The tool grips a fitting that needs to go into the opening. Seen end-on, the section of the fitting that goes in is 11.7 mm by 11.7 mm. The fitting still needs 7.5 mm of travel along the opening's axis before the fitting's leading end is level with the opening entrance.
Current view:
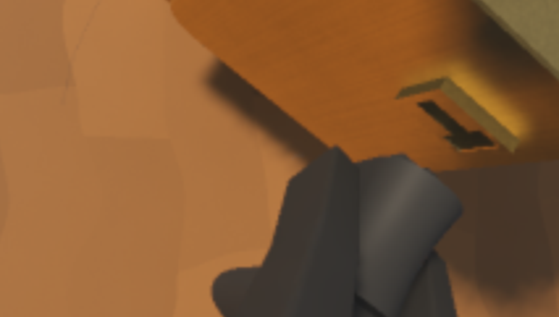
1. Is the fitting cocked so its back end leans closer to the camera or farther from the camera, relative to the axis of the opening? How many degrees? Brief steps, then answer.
Tip at [412, 164]
10 mm back along its center line: [382, 214]
If it were straight, that would be at [380, 214]
The difference has a component of 1.2 px closer to the camera
At about 1.58 px/mm, that's 1.2 / 1.58 = 0.8 mm
Its back end leans asin(0.8 / 10) = 5° that way, so its tip points farther from the camera
Answer: 5° closer
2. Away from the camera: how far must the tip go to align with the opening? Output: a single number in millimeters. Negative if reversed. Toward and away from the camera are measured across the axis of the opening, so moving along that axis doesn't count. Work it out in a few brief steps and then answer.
Tip at [412, 164], opening at [451, 125]
Gap along the axis ≈ 7.5 mm
Pushed straight in, it lands at [436, 128]
Its miss has a component of 10.4 px farther from the camera
Scale that way ≈ 2.16 px/mm
Offset = 10.4 / 2.16 = 4.8 mm
Answer: -4.8
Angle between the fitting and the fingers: 48°
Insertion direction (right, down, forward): [0.51, -0.81, 0.28]
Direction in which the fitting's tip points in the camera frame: [0.48, -0.80, 0.36]
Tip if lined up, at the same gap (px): [427, 163]
